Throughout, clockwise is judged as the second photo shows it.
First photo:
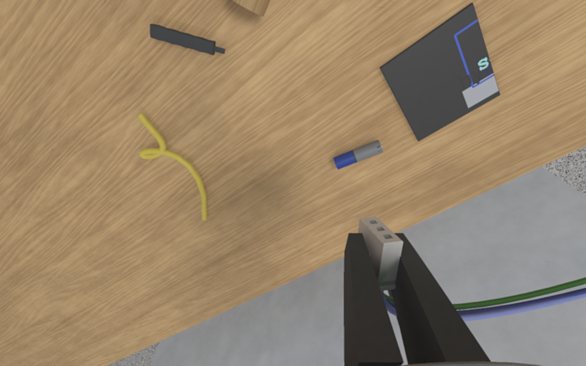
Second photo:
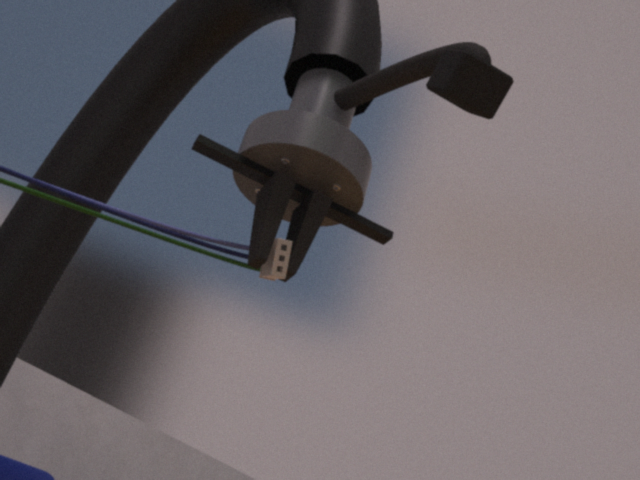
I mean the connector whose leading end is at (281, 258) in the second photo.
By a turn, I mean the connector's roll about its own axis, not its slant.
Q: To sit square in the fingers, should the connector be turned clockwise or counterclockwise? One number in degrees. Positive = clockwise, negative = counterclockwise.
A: 12.3
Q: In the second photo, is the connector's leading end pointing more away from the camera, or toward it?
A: Toward
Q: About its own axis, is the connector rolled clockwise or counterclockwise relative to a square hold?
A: Counterclockwise
